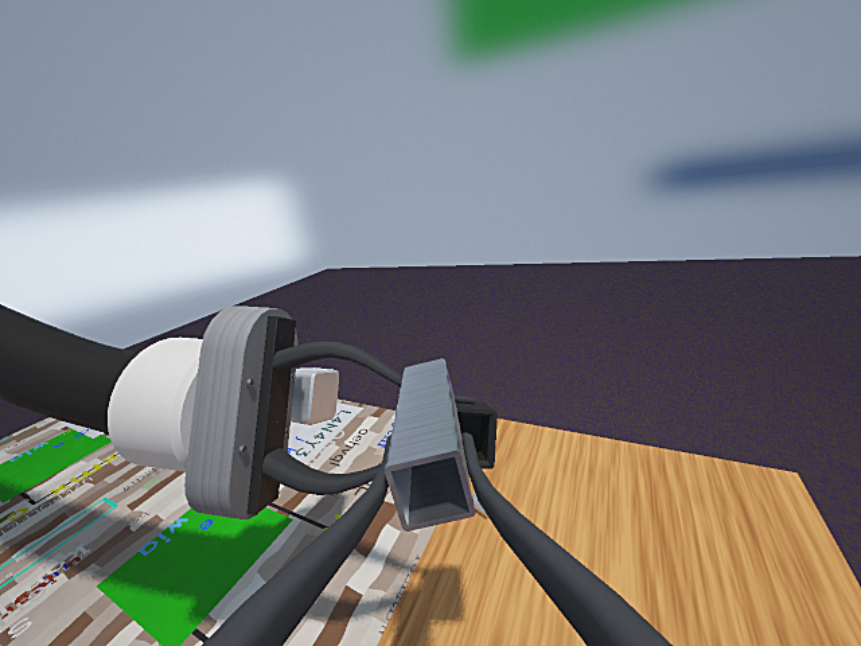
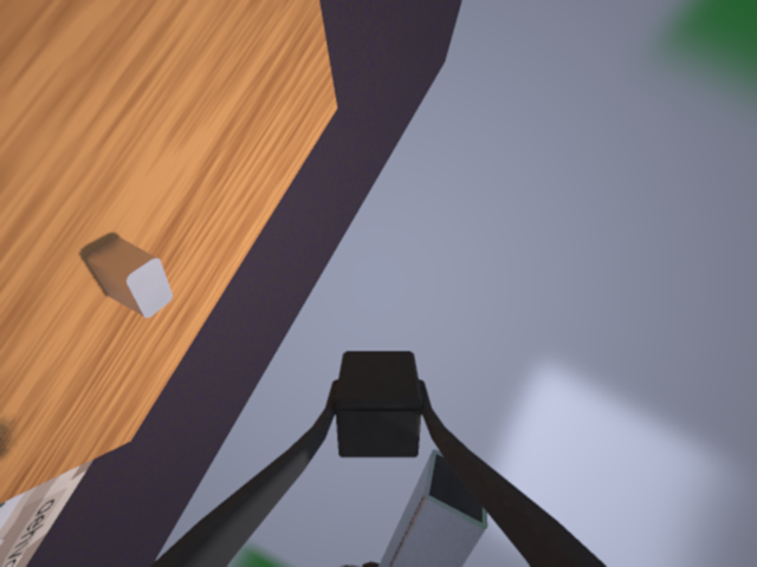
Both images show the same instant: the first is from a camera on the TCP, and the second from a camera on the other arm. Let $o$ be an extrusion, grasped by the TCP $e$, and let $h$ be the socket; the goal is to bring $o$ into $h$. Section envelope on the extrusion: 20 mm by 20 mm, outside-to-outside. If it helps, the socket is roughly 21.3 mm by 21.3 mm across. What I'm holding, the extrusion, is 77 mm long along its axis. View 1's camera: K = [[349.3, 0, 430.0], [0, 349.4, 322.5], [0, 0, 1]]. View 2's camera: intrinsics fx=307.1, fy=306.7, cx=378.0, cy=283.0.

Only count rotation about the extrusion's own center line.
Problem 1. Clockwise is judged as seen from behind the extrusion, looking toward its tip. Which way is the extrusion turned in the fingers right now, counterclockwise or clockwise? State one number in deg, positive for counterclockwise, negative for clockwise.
13.4
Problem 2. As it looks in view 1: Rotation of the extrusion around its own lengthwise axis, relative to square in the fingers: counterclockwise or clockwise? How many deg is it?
Counterclockwise, 13.4°
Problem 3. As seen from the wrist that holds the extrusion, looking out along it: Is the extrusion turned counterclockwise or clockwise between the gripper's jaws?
Counterclockwise
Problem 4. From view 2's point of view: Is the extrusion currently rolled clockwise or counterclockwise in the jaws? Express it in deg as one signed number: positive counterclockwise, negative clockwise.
-13.4
